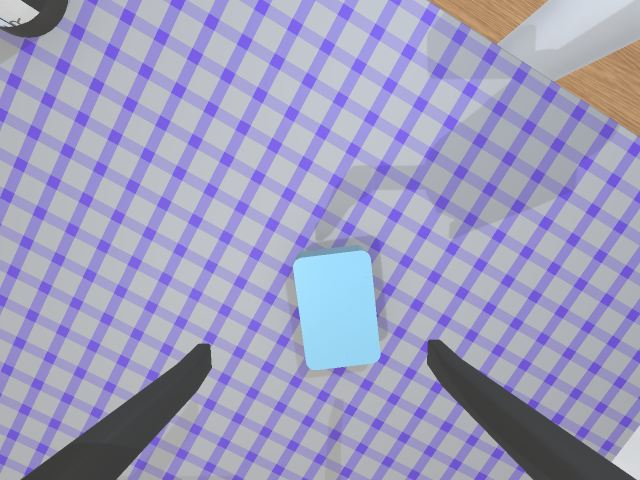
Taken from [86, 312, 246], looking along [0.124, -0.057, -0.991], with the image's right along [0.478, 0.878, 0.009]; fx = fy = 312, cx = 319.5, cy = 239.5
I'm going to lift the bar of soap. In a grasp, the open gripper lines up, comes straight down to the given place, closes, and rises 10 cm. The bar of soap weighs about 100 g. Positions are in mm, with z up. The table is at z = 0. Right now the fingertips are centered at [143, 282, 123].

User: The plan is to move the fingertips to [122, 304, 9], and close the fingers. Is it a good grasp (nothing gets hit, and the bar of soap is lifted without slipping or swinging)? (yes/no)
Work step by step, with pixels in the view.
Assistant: Open fingertips: [271, 245] and [388, 243]
Their height above the table: 9 mm
Way in: clear.
The fingers overlap it by 17 mm from their tips.
They only catch its edge, so the first finger pushes it aside.
Answer: no

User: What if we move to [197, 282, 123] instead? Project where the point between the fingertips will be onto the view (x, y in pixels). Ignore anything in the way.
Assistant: [378, 456]

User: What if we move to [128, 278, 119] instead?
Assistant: [293, 325]

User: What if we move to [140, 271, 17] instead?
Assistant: [304, 286]

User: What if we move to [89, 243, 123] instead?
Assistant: [169, 287]
